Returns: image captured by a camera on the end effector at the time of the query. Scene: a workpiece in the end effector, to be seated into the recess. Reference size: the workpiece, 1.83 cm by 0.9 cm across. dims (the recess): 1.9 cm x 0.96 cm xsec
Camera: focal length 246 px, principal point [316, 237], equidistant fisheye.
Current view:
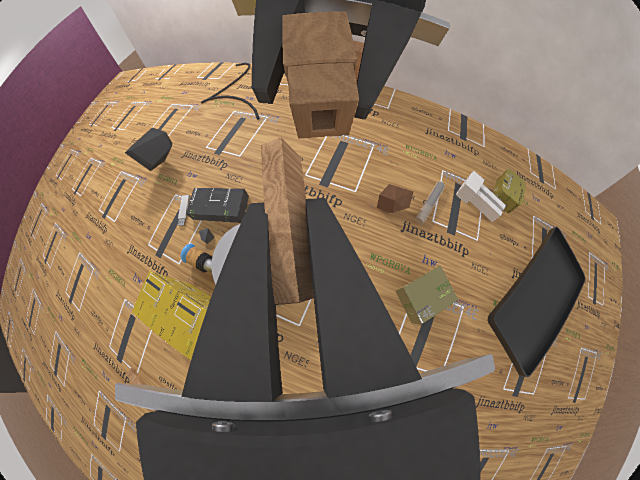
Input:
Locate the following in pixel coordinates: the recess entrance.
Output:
[324, 122]
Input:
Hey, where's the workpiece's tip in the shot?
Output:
[281, 150]
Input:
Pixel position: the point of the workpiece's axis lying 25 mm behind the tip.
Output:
[287, 208]
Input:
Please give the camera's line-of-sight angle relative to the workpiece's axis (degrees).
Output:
59
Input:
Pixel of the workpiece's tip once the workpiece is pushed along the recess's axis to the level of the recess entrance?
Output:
[280, 128]
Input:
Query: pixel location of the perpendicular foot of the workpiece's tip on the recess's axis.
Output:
[326, 144]
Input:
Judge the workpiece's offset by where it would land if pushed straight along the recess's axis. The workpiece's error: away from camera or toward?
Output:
Away from the camera.
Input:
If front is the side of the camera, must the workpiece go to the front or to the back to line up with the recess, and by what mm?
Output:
To the front, 3.5 mm.
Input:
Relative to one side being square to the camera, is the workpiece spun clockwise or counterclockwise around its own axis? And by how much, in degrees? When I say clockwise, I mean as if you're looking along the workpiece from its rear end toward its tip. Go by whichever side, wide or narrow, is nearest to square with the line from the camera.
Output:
25° counterclockwise
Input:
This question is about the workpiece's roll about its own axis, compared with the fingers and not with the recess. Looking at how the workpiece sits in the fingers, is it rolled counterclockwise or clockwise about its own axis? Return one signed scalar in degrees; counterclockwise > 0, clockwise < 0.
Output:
23
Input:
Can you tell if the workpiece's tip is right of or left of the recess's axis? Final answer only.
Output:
left
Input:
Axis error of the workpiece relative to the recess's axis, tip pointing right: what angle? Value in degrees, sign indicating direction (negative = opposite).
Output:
-3
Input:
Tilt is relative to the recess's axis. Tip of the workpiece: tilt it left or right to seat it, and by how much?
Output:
Right by 3°
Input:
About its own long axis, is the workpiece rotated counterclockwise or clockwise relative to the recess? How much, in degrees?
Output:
18° counterclockwise
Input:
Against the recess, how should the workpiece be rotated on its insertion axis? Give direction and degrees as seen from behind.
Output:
Clockwise 18°
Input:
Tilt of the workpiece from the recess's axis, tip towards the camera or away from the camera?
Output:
away
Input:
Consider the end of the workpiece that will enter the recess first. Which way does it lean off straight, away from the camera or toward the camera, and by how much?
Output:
Away from the camera, 11°
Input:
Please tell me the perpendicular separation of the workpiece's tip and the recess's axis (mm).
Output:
18.2
